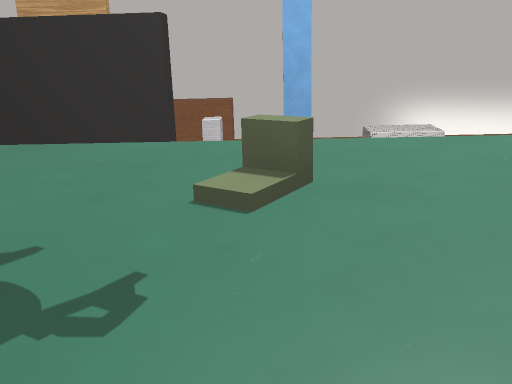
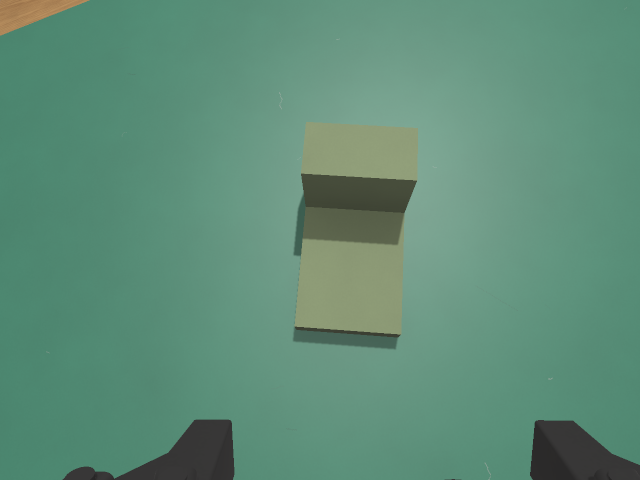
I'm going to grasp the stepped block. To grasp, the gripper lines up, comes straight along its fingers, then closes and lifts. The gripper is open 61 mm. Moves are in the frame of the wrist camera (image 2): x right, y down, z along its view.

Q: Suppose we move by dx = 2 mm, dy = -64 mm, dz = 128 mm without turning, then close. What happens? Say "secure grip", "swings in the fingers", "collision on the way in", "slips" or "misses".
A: secure grip

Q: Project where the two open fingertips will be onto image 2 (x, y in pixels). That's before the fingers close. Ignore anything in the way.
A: [286, 194] and [417, 192]

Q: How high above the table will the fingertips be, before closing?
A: 33 mm

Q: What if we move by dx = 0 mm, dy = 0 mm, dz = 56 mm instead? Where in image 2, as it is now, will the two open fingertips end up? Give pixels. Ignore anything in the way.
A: [264, 373] and [455, 373]

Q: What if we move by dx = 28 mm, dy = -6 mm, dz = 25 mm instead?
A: [360, 381] and [600, 381]

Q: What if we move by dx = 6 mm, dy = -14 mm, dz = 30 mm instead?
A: [273, 347] and [504, 346]

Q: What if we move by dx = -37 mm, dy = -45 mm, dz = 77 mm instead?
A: [168, 233] and [336, 231]

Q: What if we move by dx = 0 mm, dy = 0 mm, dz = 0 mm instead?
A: [233, 446] and [532, 447]

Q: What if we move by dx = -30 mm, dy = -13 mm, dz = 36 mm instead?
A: [148, 346] and [366, 346]
